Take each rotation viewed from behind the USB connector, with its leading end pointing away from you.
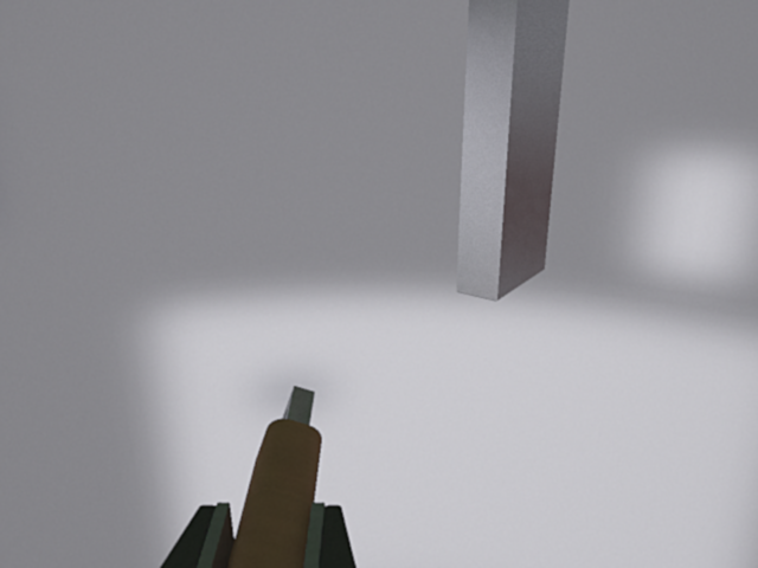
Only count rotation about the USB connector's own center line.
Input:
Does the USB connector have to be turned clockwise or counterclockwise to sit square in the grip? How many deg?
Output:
counterclockwise, 19.8°
